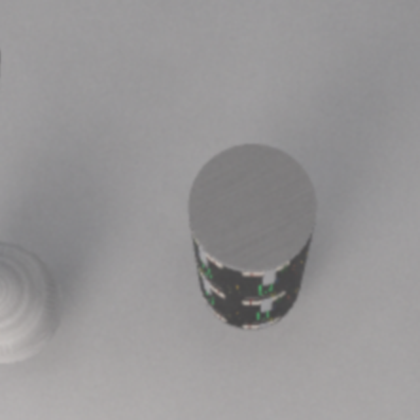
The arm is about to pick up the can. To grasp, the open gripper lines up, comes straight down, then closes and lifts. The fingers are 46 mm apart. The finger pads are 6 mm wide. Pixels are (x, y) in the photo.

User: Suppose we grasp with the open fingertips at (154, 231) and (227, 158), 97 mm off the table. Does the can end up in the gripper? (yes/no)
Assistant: no
